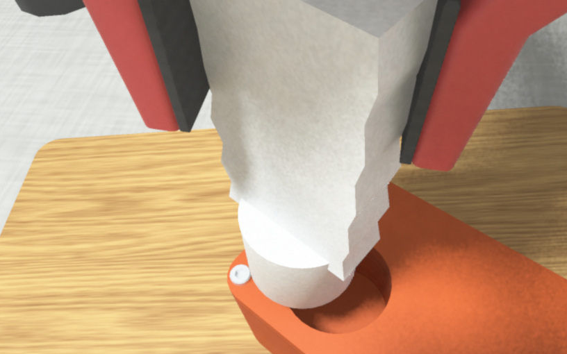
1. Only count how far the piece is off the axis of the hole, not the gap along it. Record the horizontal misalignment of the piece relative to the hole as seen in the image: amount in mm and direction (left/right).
8.8 mm left
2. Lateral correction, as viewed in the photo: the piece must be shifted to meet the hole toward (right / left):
Right
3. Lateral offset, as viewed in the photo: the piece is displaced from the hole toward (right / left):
Left
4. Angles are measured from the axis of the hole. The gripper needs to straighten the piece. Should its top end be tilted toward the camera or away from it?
away
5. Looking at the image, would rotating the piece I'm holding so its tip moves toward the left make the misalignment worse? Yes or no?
Yes
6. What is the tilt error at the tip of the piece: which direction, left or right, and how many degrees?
Left, 5°
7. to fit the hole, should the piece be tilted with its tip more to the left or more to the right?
right
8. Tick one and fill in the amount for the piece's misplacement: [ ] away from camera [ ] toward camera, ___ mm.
Away from camera, 6.2 mm
